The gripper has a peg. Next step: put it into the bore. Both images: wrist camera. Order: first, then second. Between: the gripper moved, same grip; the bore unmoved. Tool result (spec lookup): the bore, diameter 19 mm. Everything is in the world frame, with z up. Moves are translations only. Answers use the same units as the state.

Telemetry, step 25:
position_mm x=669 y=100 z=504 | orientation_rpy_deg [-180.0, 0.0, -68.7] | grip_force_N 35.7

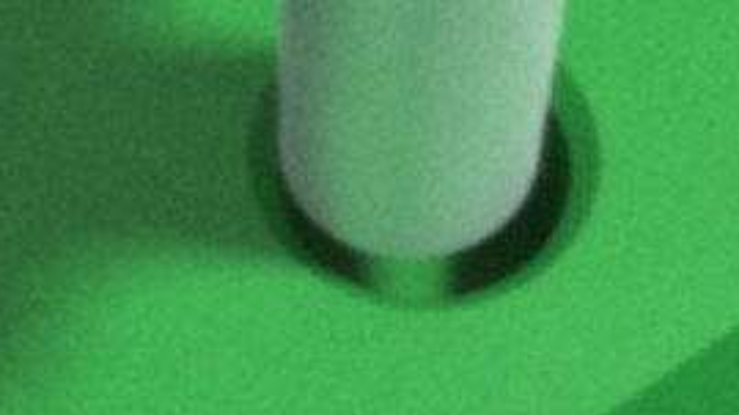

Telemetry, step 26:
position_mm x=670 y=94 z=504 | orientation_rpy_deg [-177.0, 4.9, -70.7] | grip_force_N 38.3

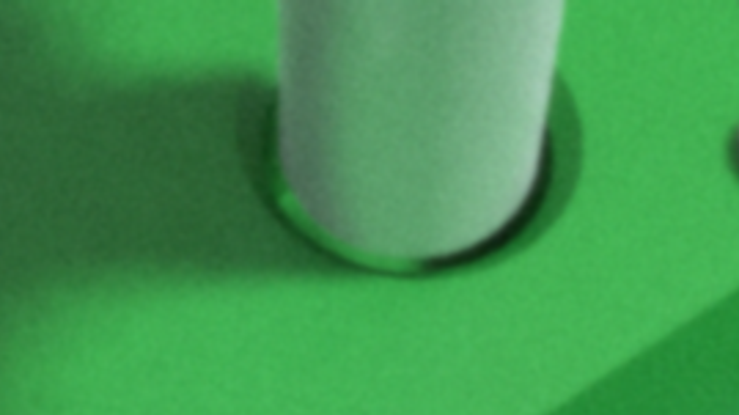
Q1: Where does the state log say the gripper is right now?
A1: x=670 y=94 z=504
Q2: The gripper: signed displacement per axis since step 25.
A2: x=1 y=-6 z=0
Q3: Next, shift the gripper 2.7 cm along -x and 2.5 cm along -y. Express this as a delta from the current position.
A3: x=-27 y=-25 z=0
